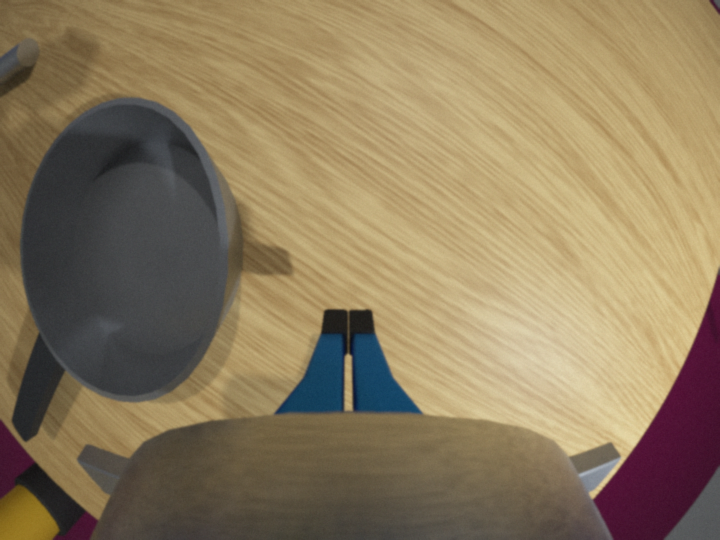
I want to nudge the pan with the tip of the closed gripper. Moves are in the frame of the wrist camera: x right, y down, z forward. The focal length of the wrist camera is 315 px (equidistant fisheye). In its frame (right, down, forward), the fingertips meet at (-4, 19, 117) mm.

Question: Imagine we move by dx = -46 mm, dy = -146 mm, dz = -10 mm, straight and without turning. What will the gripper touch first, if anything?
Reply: Nothing
